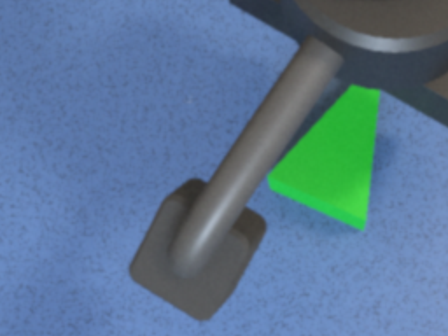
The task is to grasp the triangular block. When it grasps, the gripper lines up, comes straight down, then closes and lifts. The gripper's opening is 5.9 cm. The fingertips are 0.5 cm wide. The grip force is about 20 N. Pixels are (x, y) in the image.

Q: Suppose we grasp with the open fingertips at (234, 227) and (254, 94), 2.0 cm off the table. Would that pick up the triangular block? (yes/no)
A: no
